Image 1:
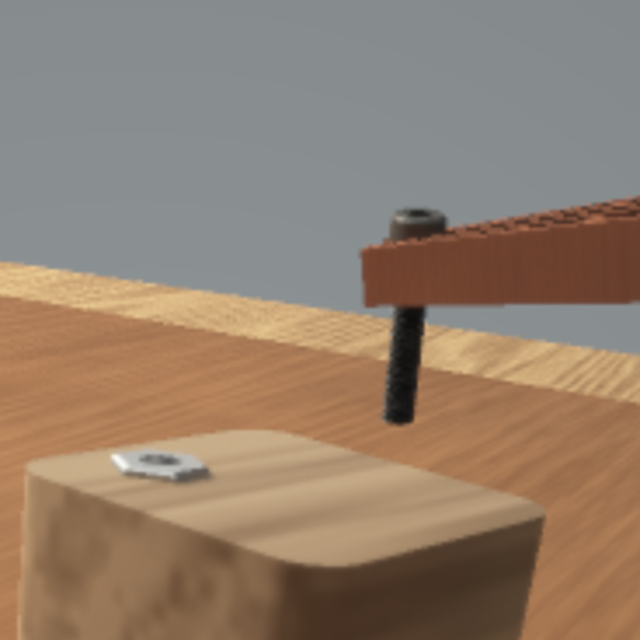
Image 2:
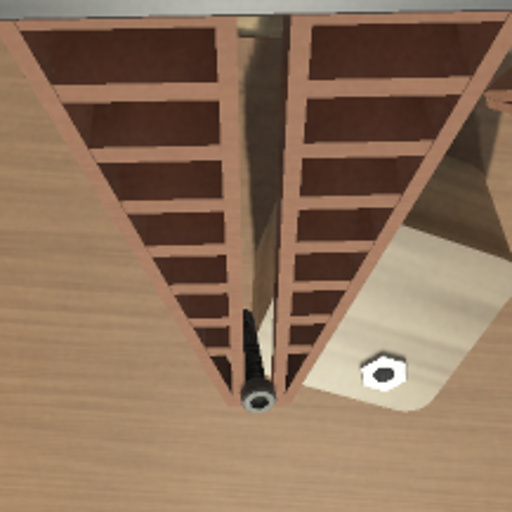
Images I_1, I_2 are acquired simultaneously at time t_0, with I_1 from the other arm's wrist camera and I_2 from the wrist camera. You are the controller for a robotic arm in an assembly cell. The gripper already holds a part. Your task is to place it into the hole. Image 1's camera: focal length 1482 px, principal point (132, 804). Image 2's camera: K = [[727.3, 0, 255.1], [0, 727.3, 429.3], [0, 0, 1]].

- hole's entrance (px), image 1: (161, 460)
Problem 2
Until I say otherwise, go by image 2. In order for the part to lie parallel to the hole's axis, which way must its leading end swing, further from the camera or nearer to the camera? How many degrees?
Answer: 1° further
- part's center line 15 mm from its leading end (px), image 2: (253, 369)
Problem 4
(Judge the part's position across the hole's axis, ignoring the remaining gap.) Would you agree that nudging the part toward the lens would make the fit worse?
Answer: Yes
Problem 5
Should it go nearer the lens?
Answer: No
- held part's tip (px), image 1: (397, 420)
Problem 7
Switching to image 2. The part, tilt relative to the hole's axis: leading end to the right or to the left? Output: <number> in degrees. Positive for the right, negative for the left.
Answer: -9
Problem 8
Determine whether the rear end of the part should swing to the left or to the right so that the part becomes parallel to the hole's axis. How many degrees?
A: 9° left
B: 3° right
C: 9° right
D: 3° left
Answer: A
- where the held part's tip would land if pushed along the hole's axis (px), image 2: (243, 308)
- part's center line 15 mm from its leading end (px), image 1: (411, 292)
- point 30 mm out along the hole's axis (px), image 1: (188, 157)
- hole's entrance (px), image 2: (384, 374)
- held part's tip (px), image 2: (243, 316)
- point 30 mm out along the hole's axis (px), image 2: (398, 486)
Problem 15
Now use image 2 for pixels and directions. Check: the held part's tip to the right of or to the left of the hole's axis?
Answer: left
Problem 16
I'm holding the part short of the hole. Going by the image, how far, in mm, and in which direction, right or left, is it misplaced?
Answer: 28 mm, left
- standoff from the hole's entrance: 3 mm
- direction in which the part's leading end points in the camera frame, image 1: [0.00, 0.83, 0.56]
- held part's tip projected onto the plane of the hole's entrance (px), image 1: (394, 442)
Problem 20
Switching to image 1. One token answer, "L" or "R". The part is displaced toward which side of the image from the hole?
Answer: R
